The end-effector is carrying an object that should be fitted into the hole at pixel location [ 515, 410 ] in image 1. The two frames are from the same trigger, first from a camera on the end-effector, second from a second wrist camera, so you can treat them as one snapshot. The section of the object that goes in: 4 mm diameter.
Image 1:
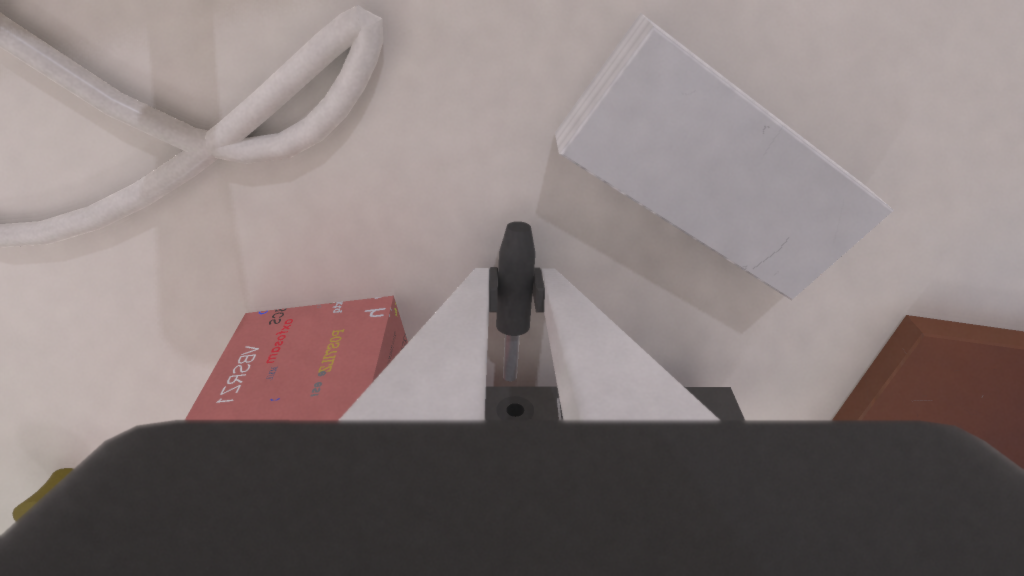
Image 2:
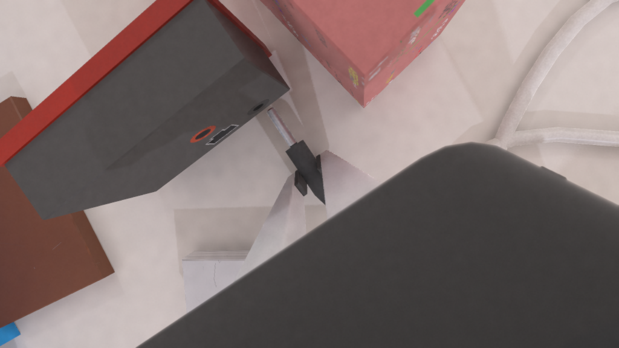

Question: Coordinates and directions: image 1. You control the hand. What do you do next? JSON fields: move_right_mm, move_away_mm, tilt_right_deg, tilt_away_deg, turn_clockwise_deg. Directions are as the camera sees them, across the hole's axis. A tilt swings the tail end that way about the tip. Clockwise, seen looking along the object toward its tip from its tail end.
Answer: {"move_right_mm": 1.7, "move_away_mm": -11.1, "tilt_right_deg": -2, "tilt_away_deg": -4, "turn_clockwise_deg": 0}
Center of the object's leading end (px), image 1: (509,378)
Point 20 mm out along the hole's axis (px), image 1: (517,353)
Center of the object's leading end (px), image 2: (269,109)
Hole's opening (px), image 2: (258,107)
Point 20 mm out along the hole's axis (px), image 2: (288,150)
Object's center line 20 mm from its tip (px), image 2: (296,149)
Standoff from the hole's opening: 1 mm
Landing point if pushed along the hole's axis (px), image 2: (268,107)
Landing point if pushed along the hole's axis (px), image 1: (509,380)

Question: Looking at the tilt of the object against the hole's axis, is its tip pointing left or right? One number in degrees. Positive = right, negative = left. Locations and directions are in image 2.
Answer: +1

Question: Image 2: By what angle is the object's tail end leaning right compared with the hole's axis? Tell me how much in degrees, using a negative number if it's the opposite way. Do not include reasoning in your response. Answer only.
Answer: -1

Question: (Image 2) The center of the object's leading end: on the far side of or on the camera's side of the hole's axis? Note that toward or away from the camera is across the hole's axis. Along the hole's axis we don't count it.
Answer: Far side
